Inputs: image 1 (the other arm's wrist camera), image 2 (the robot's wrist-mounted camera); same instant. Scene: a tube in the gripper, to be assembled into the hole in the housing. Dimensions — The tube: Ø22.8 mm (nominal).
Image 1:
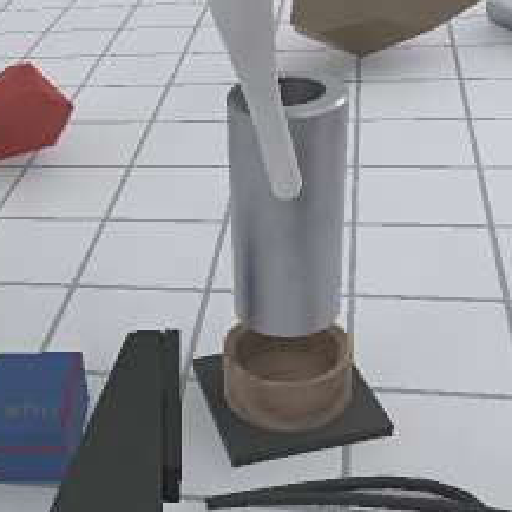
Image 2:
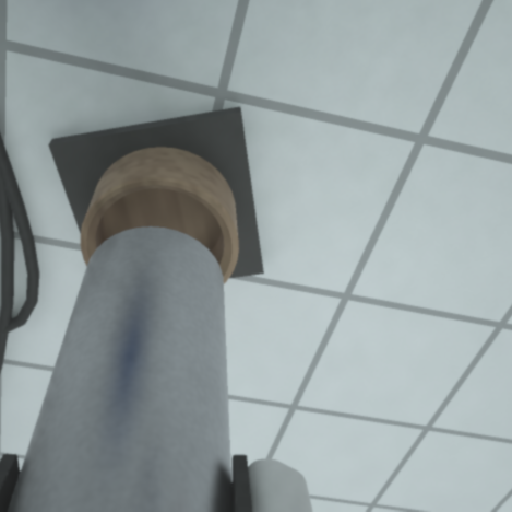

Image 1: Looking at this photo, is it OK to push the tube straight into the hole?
Yes. It's lined up and straight, so guide it straight in.
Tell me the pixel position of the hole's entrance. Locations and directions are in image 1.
[286, 344]
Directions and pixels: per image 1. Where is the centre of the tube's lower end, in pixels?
[286, 306]
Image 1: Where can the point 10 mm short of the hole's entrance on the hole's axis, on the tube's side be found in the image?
[286, 308]
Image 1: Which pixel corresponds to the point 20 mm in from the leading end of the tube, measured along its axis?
[286, 225]
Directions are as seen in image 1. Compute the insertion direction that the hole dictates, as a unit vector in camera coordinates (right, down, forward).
[0.10, 0.81, 0.57]
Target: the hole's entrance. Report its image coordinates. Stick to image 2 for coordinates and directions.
[159, 250]
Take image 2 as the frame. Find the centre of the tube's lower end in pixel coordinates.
[154, 285]
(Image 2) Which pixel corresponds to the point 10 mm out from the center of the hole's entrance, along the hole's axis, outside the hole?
[154, 283]
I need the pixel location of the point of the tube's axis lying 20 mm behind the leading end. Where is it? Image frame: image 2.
[142, 377]
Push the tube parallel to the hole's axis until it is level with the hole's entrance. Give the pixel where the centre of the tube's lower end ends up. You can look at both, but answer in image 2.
[159, 250]
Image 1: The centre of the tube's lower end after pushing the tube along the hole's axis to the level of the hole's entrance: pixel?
[286, 344]
